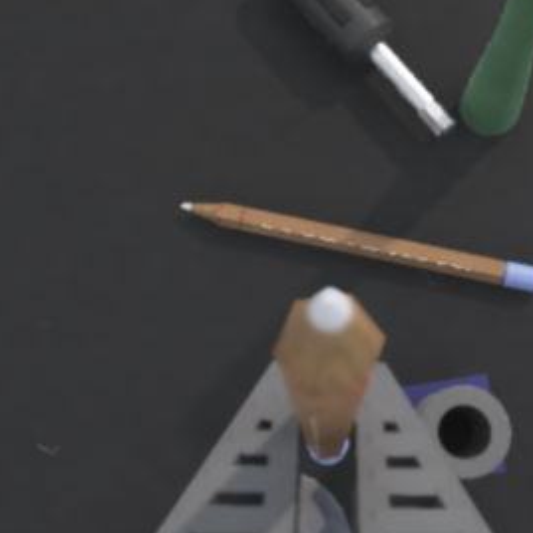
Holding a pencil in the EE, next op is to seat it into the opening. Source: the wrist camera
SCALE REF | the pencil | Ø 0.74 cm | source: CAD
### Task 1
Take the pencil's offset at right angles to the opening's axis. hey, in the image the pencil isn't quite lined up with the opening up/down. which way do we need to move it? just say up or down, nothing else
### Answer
up

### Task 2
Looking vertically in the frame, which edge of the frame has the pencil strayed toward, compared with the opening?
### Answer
The bottom edge

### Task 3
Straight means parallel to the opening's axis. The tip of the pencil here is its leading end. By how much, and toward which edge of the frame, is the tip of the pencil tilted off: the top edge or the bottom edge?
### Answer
5° toward the bottom edge

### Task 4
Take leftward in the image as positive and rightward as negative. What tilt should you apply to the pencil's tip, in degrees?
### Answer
-3°

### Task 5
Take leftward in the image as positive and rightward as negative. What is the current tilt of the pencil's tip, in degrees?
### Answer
3°

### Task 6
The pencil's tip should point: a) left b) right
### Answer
b

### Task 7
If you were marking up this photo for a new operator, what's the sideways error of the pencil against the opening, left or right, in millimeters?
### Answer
Left, 26.5 mm

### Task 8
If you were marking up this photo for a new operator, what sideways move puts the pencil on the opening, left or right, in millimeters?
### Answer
Right, 26.5 mm
